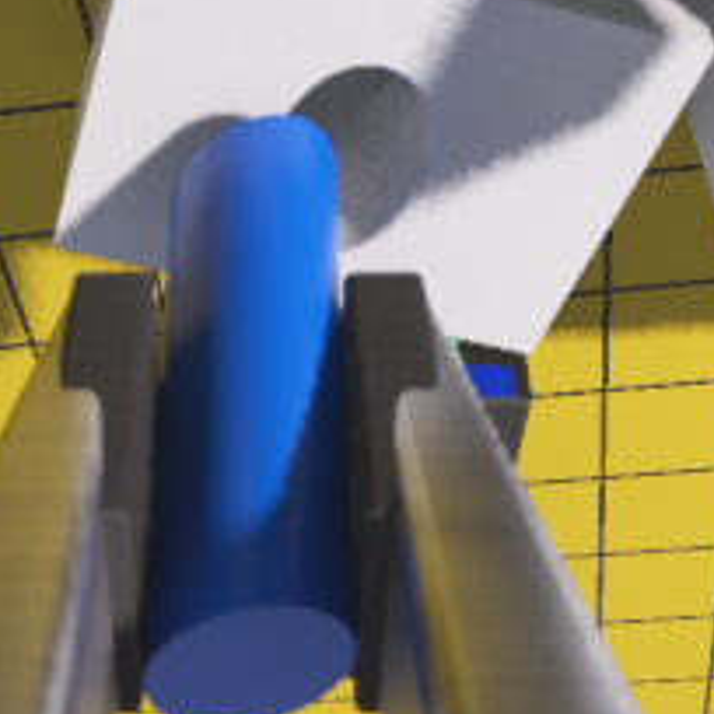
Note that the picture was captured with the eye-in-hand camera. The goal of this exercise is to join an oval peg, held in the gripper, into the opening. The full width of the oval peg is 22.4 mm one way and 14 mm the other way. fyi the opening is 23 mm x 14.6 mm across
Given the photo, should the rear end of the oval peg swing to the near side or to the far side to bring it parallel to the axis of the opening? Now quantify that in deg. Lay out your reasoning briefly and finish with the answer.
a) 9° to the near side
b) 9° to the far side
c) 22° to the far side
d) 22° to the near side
Tip at (250, 198)
30 mm back along its center line: (248, 487)
If it were straight, that would be at (240, 452)
The difference has a component of 38.2 px to the far side
At about 8.34 px/mm, that's 38.2 / 8.34 = 4.6 mm
Its rear end leans asin(4.6 / 30) = 9° that way, so its tip points to the near side
So: a
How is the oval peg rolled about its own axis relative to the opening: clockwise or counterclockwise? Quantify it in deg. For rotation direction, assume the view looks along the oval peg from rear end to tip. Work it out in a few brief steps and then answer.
Across its tip, its midline runs from (178, 181) to (321, 215)
Matched to the opening, that would run from (176, 184) to (323, 212)
So it's rolled about 4° clockwise
So: 4° clockwise
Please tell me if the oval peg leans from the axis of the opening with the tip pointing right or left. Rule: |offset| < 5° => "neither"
neither
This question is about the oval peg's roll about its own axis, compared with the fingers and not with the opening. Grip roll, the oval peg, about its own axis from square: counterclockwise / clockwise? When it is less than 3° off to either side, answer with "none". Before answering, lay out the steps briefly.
Across its tip, its midline runs from (178, 181) to (321, 215)
Square in the fingers, that would run from (174, 198) to (326, 199)
So it's rolled about 20° clockwise
So: clockwise
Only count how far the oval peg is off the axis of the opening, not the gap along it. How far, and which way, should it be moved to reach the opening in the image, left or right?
8.4 mm right
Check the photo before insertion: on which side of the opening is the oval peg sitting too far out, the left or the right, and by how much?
The left, 8.4 mm
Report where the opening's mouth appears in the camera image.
(342, 169)
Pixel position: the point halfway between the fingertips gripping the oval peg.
(248, 368)
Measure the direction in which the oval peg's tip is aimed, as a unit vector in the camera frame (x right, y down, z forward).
[0.01, -0.79, 0.61]
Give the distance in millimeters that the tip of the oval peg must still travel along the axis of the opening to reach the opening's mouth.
3.8 mm
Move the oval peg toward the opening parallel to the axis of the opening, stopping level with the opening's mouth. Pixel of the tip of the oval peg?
(251, 172)
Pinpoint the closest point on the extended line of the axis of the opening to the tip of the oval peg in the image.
(343, 195)
